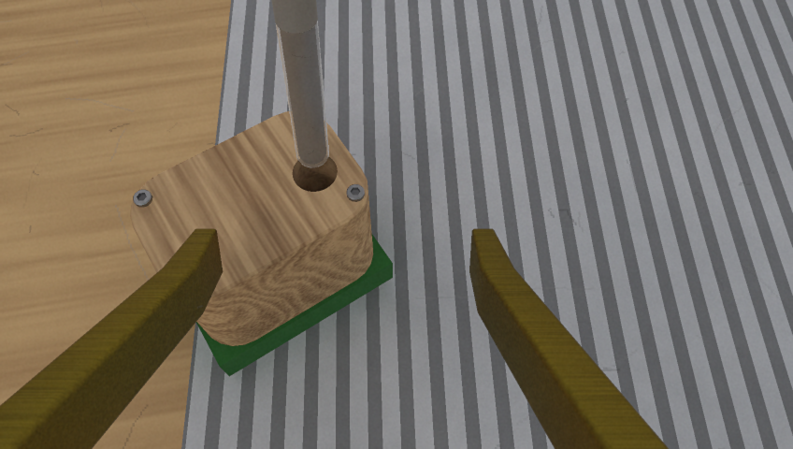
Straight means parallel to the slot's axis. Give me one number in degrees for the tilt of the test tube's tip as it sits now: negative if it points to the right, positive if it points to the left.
+3.3°
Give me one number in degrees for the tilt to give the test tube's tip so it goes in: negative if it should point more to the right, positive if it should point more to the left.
-3.3°
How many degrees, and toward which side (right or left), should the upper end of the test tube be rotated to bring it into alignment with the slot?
3.3° to the left
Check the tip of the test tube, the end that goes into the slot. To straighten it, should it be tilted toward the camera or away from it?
Away from it
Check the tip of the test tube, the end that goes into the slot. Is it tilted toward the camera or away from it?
Toward the camera
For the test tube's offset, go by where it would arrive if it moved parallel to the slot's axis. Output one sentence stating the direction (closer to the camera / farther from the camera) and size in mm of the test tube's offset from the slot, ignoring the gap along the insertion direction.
The test tube is 1.3 mm farther from the camera.
